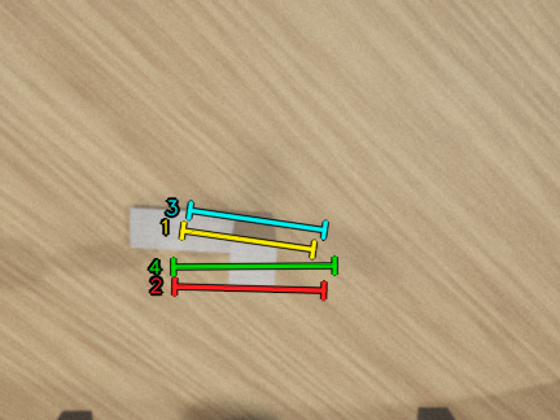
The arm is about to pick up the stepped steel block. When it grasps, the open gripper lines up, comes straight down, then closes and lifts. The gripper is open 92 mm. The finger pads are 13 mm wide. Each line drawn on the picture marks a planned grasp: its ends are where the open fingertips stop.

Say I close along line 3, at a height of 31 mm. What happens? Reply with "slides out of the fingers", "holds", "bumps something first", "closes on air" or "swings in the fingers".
holds
